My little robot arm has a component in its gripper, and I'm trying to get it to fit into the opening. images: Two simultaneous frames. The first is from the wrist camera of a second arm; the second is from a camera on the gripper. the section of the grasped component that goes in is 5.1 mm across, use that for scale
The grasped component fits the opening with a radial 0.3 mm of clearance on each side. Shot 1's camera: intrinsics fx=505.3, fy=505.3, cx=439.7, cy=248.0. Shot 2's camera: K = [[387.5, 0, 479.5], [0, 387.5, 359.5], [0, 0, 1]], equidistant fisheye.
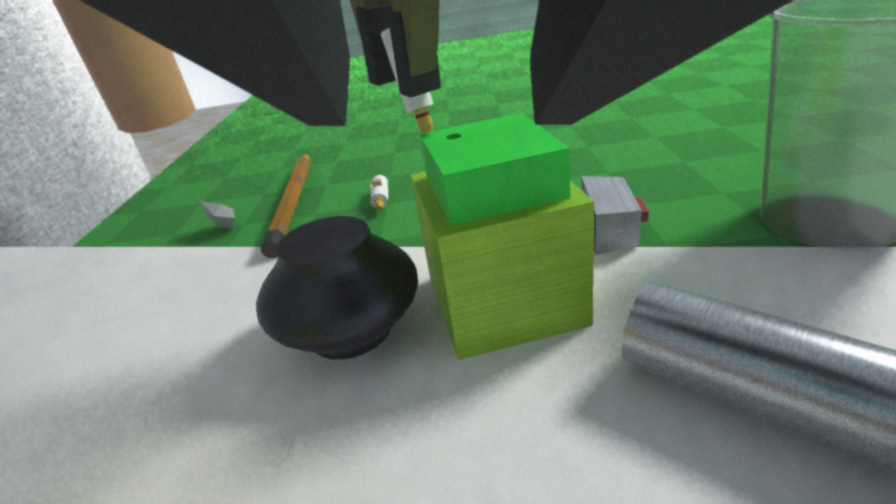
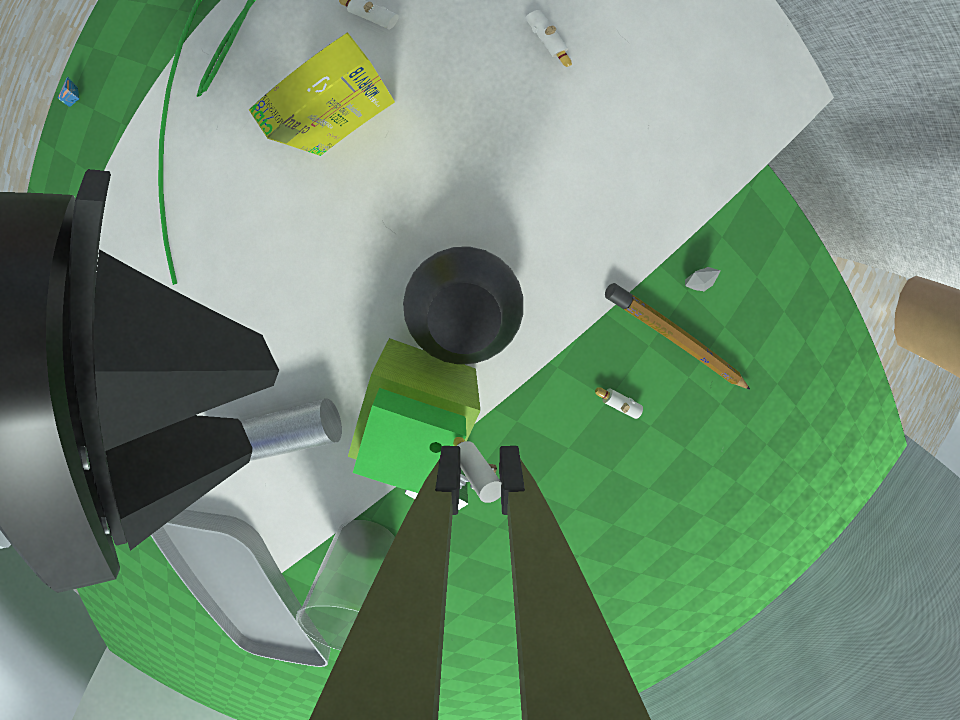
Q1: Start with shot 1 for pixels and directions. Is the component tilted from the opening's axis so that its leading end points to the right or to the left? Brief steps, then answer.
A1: Leading end at (428, 132)
10 mm back along its center line: (418, 104)
If it were straight, that would be at (423, 104)
The difference has a component of 4.9 px to the left
At about 2.95 px/mm, that's 4.9 / 2.95 = 1.7 mm
Its back end leans asin(1.7 / 10) = 10° that way, so its leading end points to the right
Final answer: Right
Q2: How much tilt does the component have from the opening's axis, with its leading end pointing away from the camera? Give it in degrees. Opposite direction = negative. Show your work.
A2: If it were straight, the component would be seen about 72° from end-on
It's seen about 90° from end-on
Its back end leans 90 - 72 = 18° further from the camera, so its leading end points nearer to the camera
Final answer: -18
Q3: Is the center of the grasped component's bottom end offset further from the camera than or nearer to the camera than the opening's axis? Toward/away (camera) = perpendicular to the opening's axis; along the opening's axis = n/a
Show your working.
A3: Shot 1: leading end at (428, 132), opening at (453, 136)
Shot 2: leading end at (457, 440), opening at (435, 447)
Let g be the gap along the axis, d the offset away from shot 1's camera, and s the offset to the right in shot 1
s ≈ -8.3 mm
In shot 1 it looks 2.5 mm out along the axis: 0.95 g + 0.32 d + 0.01 s = 2.5
In shot 2 it looks 8.7 mm across the axis (right is positive): 0.91 d - 0.41 s = 8.7
Solving: g = 0.8 mm, d = 5.8 mm
Final answer: Further
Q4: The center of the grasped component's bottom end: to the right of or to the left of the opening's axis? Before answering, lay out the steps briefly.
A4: Leading end at (428, 132), opening at (453, 136)
Gap along the axis ≈ 0.8 mm
Pushed straight in, it lands at (428, 134)
Its miss has a component of 24.4 px to the left
Scale that way ≈ 2.93 px/mm
Offset = 24.4 / 2.93 = 8.3 mm
Final answer: Left
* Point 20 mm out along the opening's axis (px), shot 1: (445, 75)
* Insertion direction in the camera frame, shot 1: [0.14, 0.85, 0.51]
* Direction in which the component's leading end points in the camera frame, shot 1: [0.31, 0.92, 0.22]
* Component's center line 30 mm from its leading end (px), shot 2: (486, 483)
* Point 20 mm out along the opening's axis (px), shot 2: (433, 477)
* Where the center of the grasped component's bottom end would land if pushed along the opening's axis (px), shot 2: (457, 439)
